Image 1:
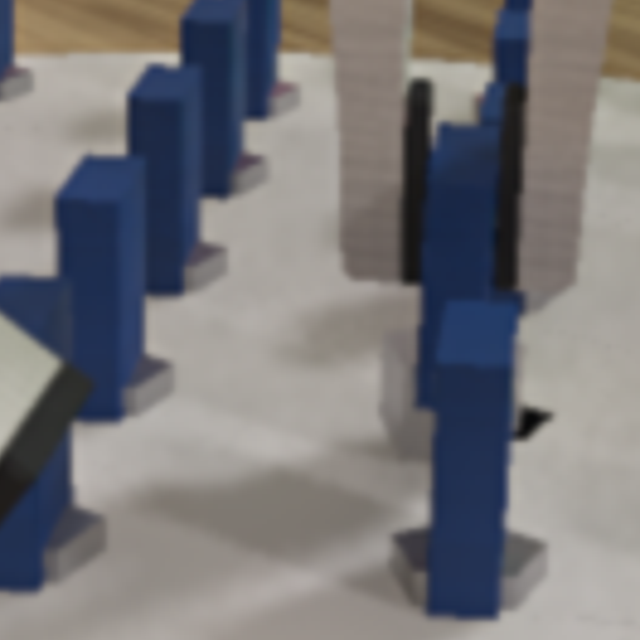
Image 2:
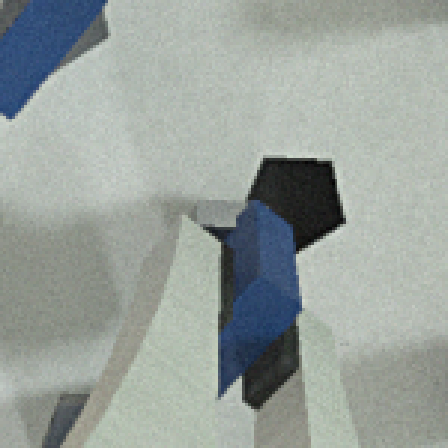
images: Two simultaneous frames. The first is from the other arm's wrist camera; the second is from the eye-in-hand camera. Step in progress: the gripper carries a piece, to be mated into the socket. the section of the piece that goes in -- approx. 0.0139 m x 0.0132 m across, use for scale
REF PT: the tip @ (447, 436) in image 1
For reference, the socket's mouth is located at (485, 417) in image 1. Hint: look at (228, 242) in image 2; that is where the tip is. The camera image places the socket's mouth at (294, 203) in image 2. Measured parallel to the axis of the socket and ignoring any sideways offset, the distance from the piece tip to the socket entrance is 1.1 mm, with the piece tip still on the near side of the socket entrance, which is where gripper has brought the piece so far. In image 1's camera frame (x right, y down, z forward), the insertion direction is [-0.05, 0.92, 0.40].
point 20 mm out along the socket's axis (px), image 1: (495, 226)
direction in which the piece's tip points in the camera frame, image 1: [-0.07, 0.88, 0.47]
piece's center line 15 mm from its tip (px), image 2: (229, 291)
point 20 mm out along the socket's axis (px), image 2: (310, 253)
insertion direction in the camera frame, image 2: [-0.04, -0.27, 0.96]
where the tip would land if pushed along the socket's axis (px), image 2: (228, 239)
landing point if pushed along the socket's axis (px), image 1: (446, 446)

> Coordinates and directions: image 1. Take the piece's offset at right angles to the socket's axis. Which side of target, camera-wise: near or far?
Near.

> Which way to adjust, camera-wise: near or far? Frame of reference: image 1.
Far.

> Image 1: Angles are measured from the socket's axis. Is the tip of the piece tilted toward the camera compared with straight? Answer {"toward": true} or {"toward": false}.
{"toward": false}

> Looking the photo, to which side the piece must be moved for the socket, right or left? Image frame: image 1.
Right

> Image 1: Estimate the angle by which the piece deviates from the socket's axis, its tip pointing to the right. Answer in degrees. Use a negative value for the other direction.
-1
